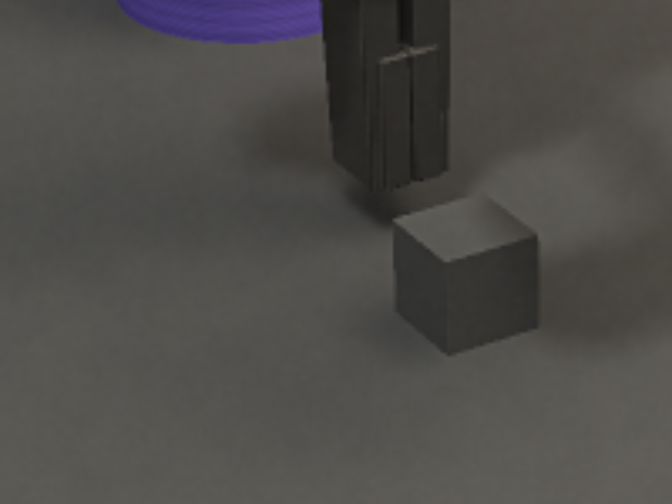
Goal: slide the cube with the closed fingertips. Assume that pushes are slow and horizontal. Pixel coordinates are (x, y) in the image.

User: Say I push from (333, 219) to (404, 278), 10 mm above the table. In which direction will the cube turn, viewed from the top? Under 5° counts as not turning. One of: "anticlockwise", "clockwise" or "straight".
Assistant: anticlockwise
